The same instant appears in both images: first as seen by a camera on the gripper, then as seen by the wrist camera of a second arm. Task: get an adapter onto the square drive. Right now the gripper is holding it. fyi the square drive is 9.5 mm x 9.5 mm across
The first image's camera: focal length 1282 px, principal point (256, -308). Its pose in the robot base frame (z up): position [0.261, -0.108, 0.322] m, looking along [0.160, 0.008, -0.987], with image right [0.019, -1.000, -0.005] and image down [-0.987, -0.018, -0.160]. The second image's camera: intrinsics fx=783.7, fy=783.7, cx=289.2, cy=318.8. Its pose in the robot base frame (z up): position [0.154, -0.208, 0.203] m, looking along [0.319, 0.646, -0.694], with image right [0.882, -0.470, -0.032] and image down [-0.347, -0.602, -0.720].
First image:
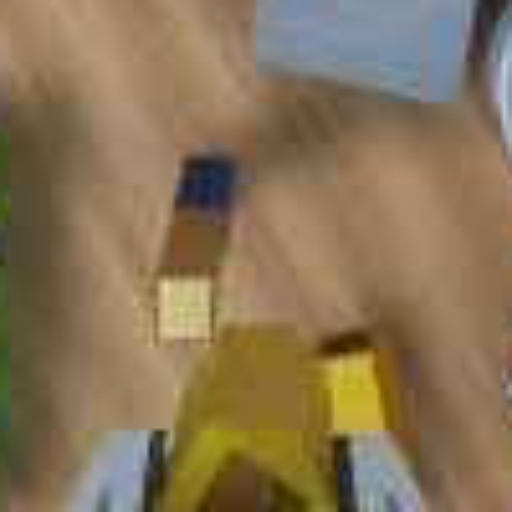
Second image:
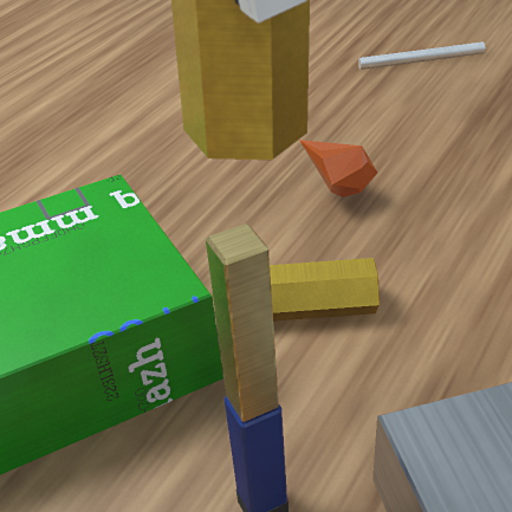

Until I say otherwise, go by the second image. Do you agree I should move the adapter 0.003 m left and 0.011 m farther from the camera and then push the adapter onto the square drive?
No. Tilt the adapter's tail end 2.2° left and 2.4° closer to the camera, pivoting on its leading end. Twist it 30.7° counterclockwise, as seen from its tail end. Then make that move, and push it straight on.
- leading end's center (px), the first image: (257, 392)
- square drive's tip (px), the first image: (184, 310)
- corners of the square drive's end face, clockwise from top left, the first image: (159, 281), (210, 283), (209, 338), (157, 337)
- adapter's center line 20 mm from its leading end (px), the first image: (252, 447)
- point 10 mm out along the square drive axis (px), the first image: (180, 331)
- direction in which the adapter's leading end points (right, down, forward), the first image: [0.03, 0.21, 0.98]
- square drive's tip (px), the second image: (236, 240)
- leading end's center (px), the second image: (245, 133)
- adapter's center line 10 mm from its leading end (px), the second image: (243, 71)
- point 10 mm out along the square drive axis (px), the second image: (232, 197)
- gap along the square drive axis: 0.030 m
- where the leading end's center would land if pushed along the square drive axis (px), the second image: (257, 277)
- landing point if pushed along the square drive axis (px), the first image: (258, 320)
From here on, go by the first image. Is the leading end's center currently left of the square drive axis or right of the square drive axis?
right
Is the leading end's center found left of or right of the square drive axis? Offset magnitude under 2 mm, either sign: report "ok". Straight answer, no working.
right
